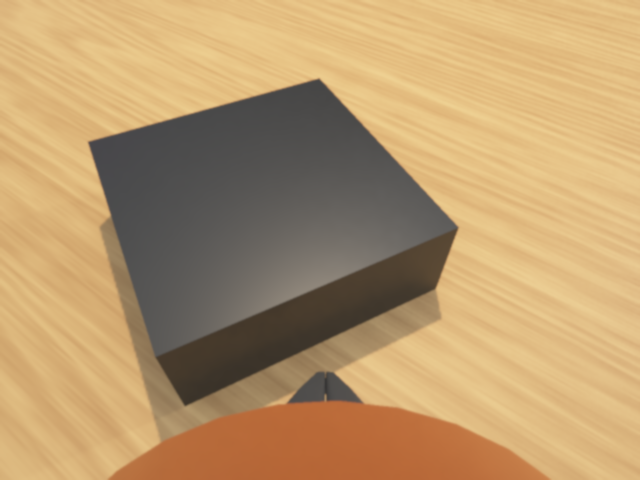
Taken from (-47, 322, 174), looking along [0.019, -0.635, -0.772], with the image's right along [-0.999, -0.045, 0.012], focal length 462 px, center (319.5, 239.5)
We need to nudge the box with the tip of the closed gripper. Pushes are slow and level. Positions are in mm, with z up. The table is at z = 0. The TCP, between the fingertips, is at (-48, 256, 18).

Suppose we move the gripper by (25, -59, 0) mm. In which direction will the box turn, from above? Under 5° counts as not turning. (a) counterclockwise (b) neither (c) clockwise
b

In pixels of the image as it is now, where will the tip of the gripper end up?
(273, 243)

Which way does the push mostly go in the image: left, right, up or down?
up

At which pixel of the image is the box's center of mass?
(263, 215)

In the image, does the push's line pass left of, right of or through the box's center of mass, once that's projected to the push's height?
Through it

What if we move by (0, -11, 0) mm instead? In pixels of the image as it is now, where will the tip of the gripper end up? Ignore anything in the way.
(326, 348)

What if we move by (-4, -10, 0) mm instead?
(336, 351)
